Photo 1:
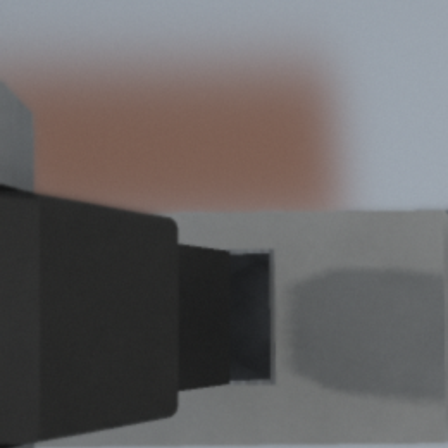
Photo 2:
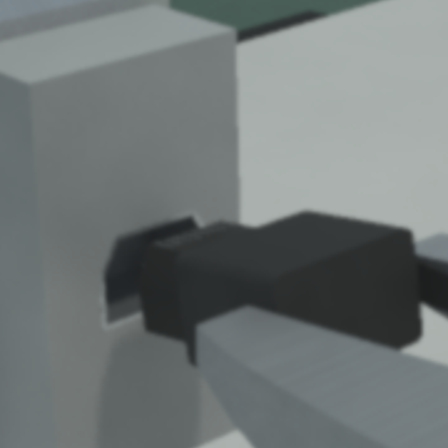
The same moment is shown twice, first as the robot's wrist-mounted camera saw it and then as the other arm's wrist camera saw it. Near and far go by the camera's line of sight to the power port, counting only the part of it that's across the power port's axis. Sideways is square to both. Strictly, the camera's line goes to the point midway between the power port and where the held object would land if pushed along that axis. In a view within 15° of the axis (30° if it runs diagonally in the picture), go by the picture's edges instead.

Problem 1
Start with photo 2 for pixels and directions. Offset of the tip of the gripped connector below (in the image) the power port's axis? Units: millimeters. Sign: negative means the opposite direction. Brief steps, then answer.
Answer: Tip at (189, 271), power port at (157, 266)
Gap along the axis ≈ 6.5 mm
Pushed straight in, it lands at (156, 256)
Its miss has a component of 9.0 px up in the image
Scale that way ≈ 8.02 px/mm
Offset = 9.0 / 8.02 = 1.1 mm
Final answer: -1.1
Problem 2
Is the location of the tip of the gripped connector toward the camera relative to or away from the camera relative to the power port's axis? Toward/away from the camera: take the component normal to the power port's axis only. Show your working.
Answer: Photo 2: tip at (189, 271), power port at (157, 266)
Photo 1: tip at (193, 317), power port at (229, 317)
Let g be the gap along the axis, d the offset away from photo 2's camera, and s the offset downward in photo 2
s ≈ -1.1 mm
In photo 2 it looks 3.8 mm out along the axis: 0.68 g + 0.73 d = 3.8
In photo 1 it looks 4.0 mm out along the axis: 0.41 g - 0.53 d - 0.74 s = 4.0
Solving: g = 6.6 mm, d = -0.9 mm
Final answer: Toward
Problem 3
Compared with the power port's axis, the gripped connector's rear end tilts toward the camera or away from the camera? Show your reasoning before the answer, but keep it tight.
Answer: Tip at (189, 271)
20 mm back along its center line: (299, 297)
If it were straight, that would be at (301, 324)
The difference has a component of 11.4 px toward the camera
At about 5.89 px/mm, that's 11.4 / 5.89 = 1.9 mm
Its rear end leans asin(1.9 / 20) = 5° that way, so its tip points away from the camera
Final answer: Toward
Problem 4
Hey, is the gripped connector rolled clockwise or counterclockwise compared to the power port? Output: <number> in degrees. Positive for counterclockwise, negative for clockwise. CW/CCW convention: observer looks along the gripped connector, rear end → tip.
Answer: -1
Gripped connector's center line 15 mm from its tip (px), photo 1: (96, 317)
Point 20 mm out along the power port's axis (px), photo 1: (141, 317)
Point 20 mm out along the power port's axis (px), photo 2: (263, 317)
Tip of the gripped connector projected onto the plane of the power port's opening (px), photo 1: (218, 317)
